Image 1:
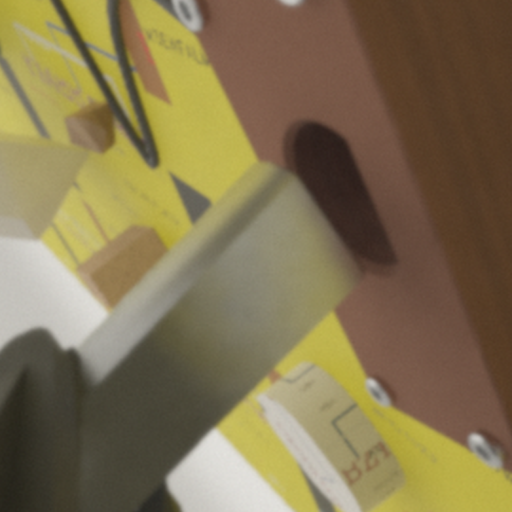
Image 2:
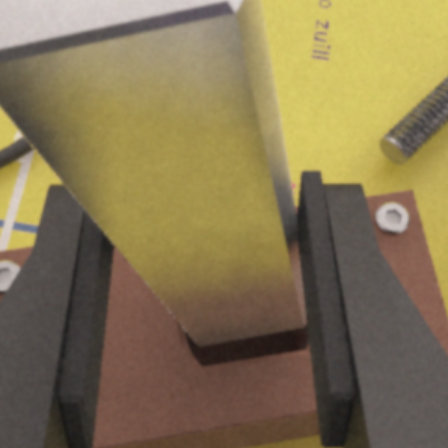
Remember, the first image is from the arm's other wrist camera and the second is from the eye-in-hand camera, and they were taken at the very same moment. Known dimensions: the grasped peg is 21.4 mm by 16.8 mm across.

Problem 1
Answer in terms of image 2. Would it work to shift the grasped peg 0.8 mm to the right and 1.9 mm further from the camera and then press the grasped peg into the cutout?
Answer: No. That move goes the wrong way. Swing the grasped peg's back end 9° to the right and 4° further from the camera, pivoting on its tip. Move the grasped peg 0.8 mm to the right and 1.9 mm nearer to the camera. Then slide it straight in.
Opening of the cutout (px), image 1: (341, 201)
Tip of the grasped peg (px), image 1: (309, 219)
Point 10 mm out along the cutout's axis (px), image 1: (281, 248)
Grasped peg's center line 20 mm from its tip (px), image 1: (204, 328)
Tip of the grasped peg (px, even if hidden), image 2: (245, 302)
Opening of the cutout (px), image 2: (247, 320)
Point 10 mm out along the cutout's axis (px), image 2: (250, 303)
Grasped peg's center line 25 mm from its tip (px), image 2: (225, 257)
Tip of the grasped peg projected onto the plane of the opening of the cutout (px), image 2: (244, 308)
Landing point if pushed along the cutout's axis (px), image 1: (333, 201)
